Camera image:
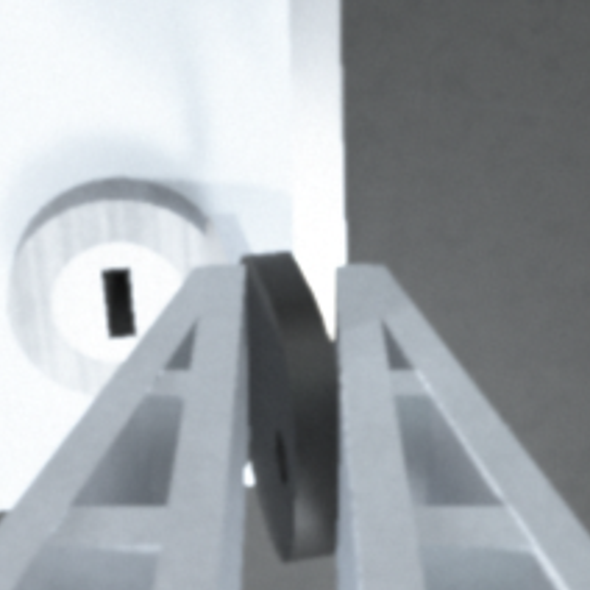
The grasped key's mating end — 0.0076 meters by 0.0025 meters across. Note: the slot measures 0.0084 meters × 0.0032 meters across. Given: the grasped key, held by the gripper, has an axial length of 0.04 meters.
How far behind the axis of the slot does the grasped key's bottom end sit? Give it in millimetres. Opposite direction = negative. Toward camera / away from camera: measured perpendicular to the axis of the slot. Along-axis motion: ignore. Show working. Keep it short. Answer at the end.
Tip at (217, 234), slot at (119, 303)
Gap along the axis ≈ 0.4 mm
Pushed straight in, it lands at (217, 232)
Its miss has a component of 67.1 px toward the viewer
Scale that way ≈ 8.79 px/mm
Offset = 67.1 / 8.79 = 7.6 mm
Final answer: -7.6
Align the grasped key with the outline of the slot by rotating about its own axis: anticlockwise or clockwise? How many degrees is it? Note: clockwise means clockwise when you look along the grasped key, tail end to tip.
2° anticlockwise
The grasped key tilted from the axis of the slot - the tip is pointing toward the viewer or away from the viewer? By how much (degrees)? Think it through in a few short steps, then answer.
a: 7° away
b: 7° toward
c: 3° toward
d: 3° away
Tip at (217, 234)
30 mm back along its center line: (286, 406)
If it were straight, that would be at (239, 390)
The difference has a component of 20.5 px away from the viewer
At about 11.28 px/mm, that's 20.5 / 11.28 = 1.8 mm
Its tail end leans asin(1.8 / 30) = 3° that way, so its tip points toward the viewer
Final answer: c
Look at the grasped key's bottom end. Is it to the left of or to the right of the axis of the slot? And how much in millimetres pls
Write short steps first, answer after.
Tip at (217, 234), slot at (119, 303)
Gap along the axis ≈ 0.4 mm
Pushed straight in, it lands at (217, 232)
Its miss has a component of 100.4 px to the right
Scale that way ≈ 9.75 px/mm
Offset = 100.4 / 9.75 = 10.3 mm
Final answer: 10.3 mm right
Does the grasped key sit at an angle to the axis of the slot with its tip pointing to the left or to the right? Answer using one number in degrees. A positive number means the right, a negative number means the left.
-7
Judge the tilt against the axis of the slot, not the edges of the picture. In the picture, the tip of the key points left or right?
left
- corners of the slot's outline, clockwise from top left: (99, 268), (131, 265), (138, 337), (107, 340)
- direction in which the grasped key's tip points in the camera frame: [-0.23, -0.40, 0.88]
